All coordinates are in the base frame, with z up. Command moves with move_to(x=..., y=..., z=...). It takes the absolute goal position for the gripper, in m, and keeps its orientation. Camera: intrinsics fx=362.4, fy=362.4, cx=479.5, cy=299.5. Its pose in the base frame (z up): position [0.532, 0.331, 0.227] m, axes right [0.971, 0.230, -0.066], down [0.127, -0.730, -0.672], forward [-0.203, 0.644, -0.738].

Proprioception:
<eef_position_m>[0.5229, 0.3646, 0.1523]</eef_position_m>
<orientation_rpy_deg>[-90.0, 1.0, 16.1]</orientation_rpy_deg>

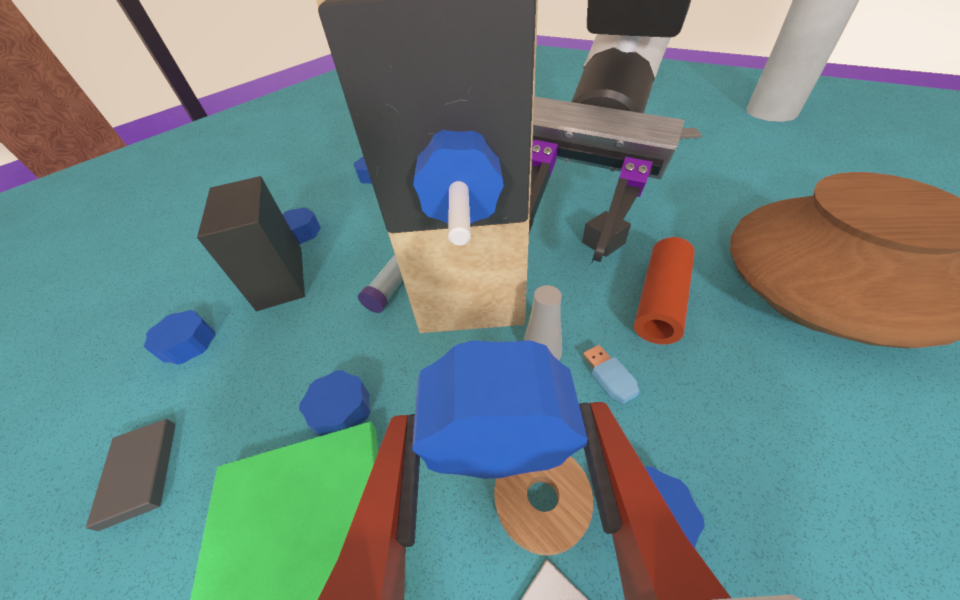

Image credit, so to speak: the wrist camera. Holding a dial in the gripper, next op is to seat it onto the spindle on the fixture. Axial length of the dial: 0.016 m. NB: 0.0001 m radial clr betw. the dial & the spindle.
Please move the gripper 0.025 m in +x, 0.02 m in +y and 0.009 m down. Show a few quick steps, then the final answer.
Now at [0.5229, 0.3646, 0.1523]
Move by [0.0250, 0.0200, -0.0090]
x: 0.5229 + 0.0250 = 0.5479
y: 0.3646 + 0.0200 = 0.3846
z: 0.1523 - 0.0090 = 0.1433
Answer: move_to(x=0.5479, y=0.3846, z=0.1433)
